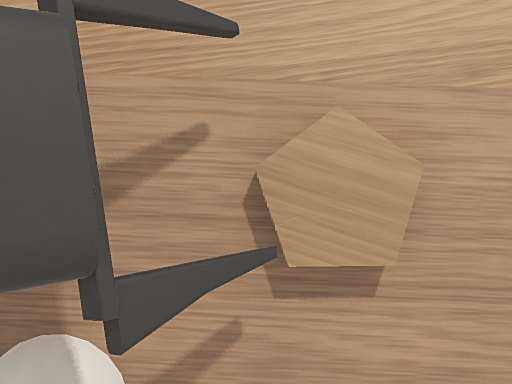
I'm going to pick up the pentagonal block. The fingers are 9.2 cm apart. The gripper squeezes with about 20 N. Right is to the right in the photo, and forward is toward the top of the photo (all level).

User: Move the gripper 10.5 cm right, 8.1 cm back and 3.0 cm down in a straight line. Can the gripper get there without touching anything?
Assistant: No.
